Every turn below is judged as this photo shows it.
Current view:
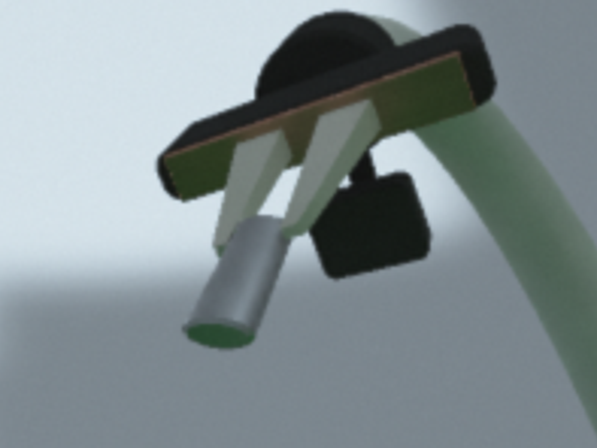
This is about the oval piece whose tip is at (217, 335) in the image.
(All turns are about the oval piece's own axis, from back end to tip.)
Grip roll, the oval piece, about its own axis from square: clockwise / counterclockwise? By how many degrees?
19 degrees clockwise
